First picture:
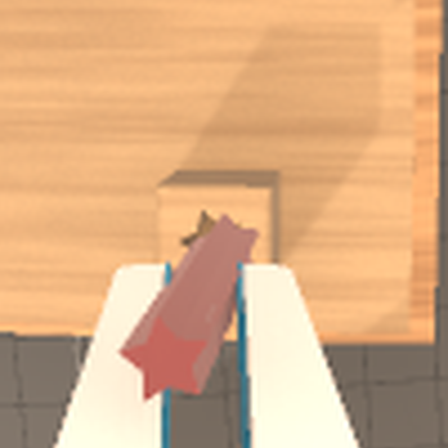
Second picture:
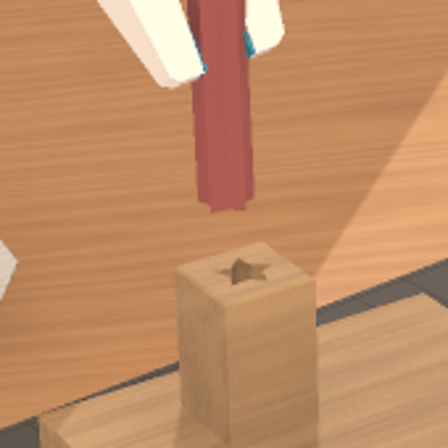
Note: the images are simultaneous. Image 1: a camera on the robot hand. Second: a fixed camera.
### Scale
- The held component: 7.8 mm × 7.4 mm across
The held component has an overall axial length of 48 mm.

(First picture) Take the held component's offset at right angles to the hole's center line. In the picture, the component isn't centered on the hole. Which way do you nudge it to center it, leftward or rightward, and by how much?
Leftward, 3 mm
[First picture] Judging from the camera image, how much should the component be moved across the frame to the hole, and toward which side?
3 mm toward the left
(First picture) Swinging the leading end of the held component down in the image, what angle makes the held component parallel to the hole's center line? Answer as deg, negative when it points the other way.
3
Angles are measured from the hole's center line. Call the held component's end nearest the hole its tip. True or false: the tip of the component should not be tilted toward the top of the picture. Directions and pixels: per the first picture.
True
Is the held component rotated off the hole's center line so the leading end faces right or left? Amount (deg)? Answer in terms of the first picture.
Right, 1°
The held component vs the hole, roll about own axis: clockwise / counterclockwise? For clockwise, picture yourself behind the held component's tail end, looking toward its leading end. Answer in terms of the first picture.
Clockwise
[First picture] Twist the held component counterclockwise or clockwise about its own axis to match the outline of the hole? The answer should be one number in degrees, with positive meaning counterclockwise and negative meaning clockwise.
9
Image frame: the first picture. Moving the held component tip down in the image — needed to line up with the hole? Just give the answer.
Yes
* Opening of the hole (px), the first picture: [212, 242]
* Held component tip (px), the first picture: [229, 245]
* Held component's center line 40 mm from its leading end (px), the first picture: [179, 335]
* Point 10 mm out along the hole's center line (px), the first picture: [204, 254]
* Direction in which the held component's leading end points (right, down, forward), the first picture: [0.14, -0.14, 0.98]
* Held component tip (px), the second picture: [226, 203]
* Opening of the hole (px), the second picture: [244, 271]
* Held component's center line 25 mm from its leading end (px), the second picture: [218, 28]
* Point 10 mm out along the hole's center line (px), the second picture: [242, 206]
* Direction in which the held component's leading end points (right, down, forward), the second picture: [0.05, 0.93, 0.36]
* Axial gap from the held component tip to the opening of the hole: 12 mm
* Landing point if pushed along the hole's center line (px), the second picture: [229, 281]
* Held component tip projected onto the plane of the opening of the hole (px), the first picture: [238, 231]
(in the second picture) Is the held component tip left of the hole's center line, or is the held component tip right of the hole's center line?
Left
